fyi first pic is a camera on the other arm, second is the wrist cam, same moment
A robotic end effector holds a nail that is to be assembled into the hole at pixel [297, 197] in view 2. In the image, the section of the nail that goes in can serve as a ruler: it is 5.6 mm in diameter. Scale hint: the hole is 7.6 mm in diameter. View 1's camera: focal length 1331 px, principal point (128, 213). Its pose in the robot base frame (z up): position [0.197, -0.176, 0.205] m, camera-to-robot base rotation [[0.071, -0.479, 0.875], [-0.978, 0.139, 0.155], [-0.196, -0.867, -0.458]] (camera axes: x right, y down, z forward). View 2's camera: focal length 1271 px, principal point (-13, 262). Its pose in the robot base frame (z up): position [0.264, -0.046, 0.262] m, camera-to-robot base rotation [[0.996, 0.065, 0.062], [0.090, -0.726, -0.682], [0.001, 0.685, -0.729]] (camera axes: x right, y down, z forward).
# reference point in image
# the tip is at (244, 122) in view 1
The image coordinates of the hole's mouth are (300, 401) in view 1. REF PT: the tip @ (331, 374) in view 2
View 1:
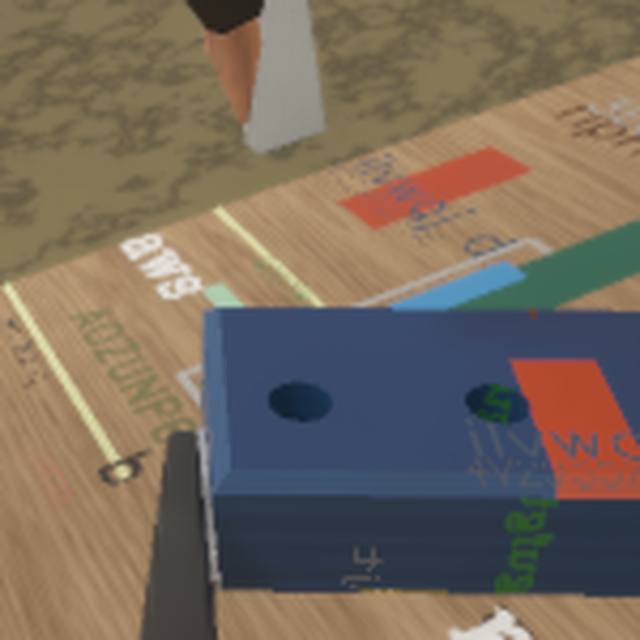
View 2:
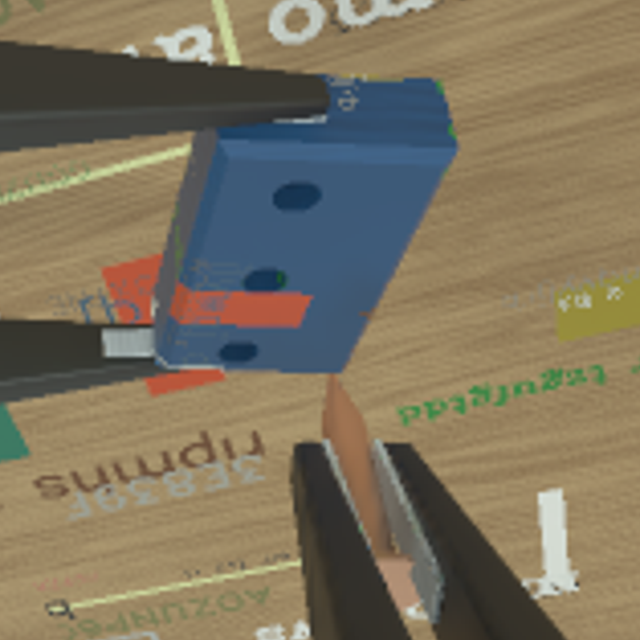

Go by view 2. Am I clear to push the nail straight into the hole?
No. Tilt the nail's back end 2 degrees left and 9 degrees farther from the camera, pivoting on its tip. Shift the nail 0.9 mm left and 8.2 mm farther from the camera. Then push it straight in.
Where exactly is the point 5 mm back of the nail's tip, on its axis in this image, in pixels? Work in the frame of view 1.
(238, 77)
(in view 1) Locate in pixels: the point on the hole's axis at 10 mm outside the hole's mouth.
(305, 329)
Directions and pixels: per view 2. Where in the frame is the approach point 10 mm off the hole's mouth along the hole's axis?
(305, 249)
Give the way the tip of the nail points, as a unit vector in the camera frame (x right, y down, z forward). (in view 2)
[0.02, -0.70, 0.71]
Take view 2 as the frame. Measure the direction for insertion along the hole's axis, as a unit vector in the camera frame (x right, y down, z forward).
[0.02, -0.81, 0.58]
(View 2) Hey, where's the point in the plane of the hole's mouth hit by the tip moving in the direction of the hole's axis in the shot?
(297, 163)
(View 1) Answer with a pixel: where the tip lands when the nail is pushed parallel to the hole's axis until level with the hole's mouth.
(231, 410)
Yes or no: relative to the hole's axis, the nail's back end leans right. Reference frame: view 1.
No
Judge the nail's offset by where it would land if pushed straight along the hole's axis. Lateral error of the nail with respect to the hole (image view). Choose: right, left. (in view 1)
Left
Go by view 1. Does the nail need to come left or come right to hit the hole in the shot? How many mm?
Right, 7.8 mm
